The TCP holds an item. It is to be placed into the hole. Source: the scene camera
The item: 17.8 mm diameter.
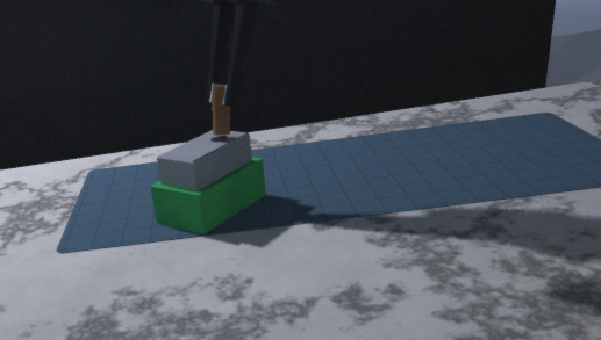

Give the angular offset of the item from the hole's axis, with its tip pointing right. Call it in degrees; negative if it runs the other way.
-6
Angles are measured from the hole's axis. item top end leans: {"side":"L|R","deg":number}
{"side":"R","deg":6}
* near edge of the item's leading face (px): (221, 135)
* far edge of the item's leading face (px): (221, 132)
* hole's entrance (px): (219, 138)
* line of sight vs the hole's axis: 73 degrees
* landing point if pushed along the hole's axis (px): (222, 139)
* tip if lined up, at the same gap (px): (219, 133)
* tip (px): (221, 134)
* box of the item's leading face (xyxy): [213, 132, 230, 135]
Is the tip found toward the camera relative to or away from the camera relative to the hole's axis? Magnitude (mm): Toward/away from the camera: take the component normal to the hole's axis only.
Unclear from this view: somewhere between 10.0 mm toward and 7.0 mm away. I'd look again from closer, or from another side.
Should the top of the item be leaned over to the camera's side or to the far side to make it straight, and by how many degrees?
To the camera's side, 9 degrees.
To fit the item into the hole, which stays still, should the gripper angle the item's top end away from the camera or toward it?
Angle the top end 9 degrees toward the camera.
